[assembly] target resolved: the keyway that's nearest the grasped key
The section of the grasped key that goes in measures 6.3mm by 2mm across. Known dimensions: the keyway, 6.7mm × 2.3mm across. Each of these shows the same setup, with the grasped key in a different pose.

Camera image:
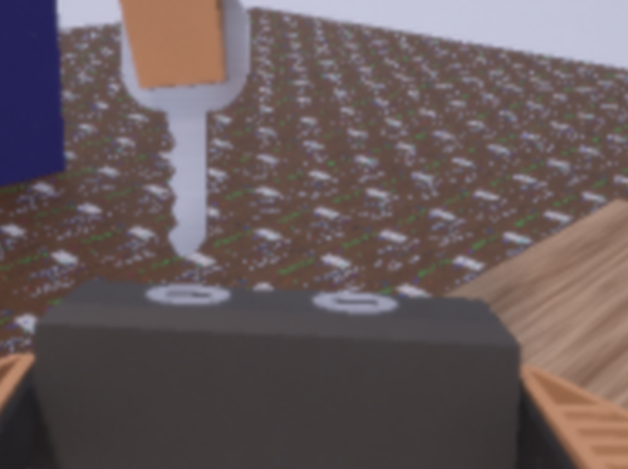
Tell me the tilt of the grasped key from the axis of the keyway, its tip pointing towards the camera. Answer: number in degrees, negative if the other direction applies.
1

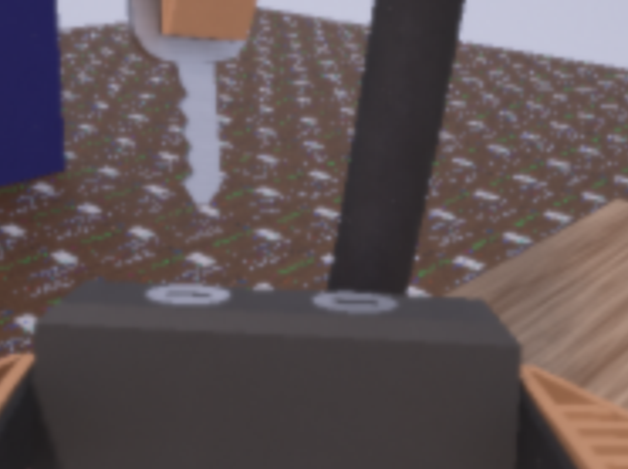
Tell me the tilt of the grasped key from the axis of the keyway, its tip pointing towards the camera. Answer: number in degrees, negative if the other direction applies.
3

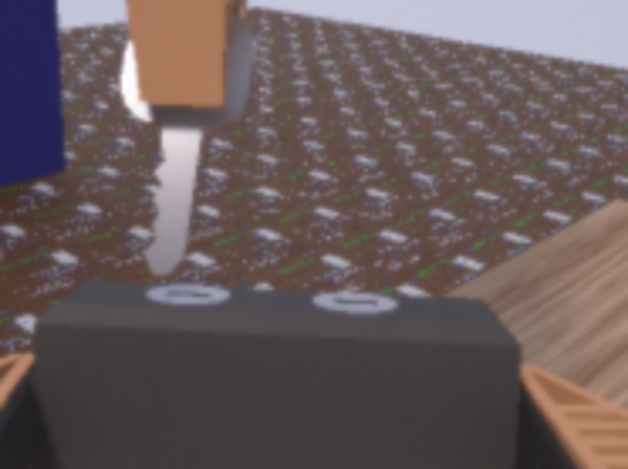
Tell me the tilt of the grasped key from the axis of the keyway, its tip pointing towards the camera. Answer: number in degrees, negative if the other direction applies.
13
